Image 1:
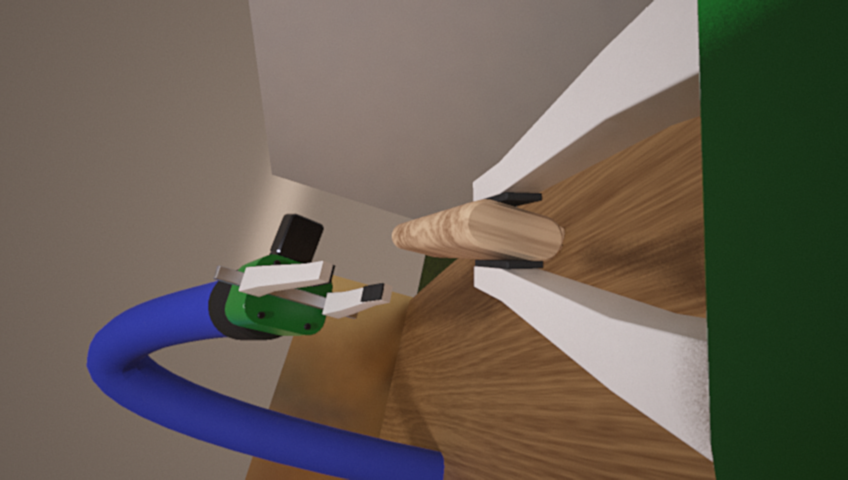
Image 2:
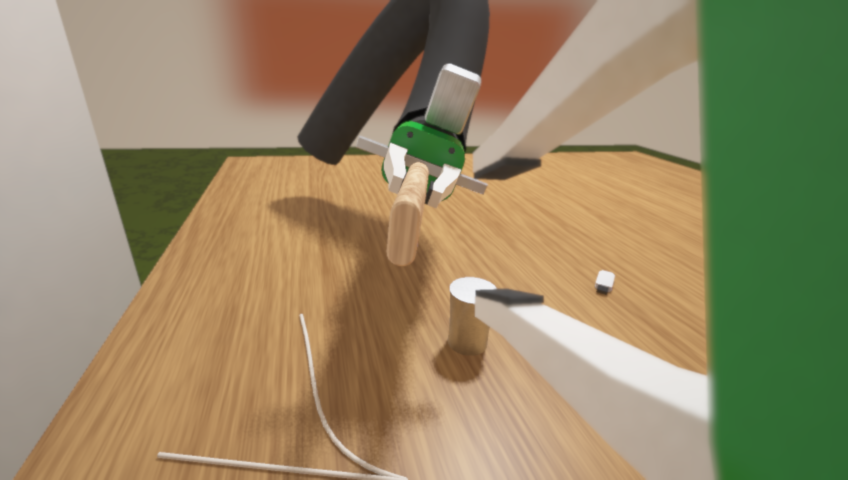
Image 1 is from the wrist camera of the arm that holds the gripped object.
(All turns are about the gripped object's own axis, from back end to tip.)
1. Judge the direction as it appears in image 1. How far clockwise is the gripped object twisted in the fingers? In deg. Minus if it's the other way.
13.6

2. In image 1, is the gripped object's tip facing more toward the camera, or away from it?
away
